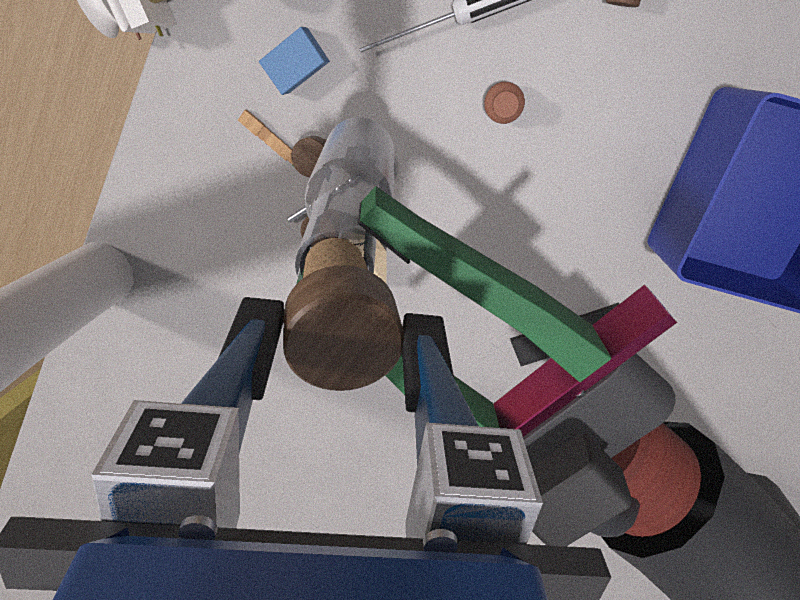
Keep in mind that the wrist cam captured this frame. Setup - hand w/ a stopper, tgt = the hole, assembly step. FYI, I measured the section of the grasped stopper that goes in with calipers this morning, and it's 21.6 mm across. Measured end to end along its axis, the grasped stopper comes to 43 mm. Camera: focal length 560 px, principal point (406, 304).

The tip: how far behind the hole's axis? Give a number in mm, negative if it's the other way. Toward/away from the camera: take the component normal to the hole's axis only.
-3.3
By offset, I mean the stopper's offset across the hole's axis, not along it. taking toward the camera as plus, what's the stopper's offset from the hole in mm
+3.3 mm
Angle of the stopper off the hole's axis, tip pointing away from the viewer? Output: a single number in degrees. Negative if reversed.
0
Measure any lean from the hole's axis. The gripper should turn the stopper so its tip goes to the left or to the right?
So the tip goes to the right.
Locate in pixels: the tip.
(334, 264)
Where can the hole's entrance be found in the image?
(334, 268)
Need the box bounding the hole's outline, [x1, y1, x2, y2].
[299, 236, 369, 298]
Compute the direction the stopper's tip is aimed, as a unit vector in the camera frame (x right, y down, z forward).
[-0.17, -0.53, 0.83]
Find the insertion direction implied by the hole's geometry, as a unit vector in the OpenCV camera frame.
[-0.01, -0.50, 0.86]
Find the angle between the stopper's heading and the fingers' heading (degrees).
7 degrees
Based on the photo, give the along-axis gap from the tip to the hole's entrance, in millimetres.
3.6 mm
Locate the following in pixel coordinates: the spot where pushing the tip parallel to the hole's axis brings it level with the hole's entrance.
(335, 259)
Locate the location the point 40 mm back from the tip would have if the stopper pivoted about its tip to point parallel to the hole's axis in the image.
(319, 334)
